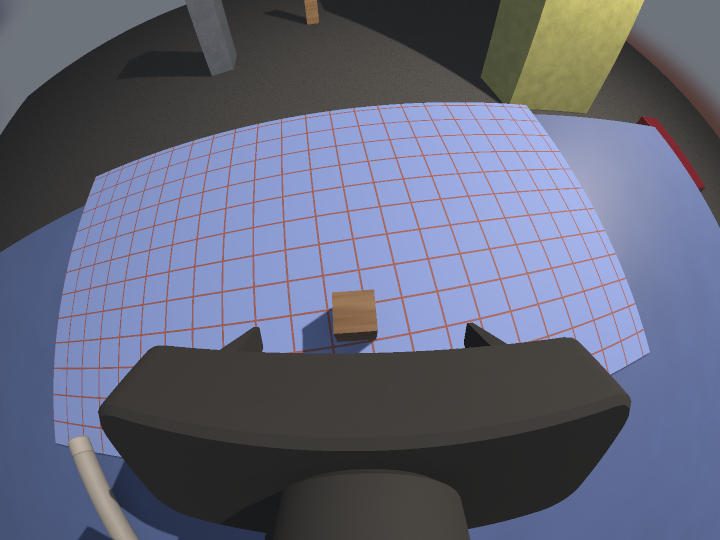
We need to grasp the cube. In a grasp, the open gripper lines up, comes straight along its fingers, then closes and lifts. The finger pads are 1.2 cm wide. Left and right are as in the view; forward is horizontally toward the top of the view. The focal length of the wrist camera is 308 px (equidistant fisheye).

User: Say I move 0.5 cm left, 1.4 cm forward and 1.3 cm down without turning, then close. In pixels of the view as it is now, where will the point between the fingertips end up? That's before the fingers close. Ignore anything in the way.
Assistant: [353, 316]

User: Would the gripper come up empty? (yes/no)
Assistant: no
